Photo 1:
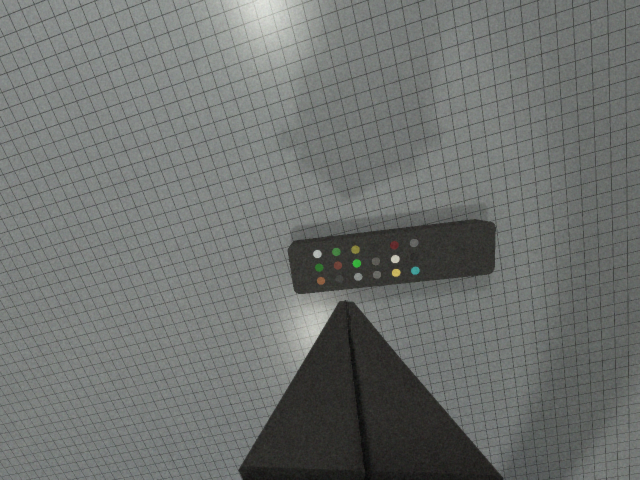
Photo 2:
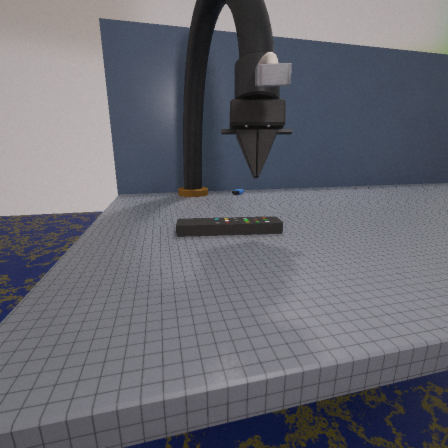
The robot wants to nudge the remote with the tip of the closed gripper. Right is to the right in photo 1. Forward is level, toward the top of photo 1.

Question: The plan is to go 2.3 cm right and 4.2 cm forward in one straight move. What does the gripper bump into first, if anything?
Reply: Nothing
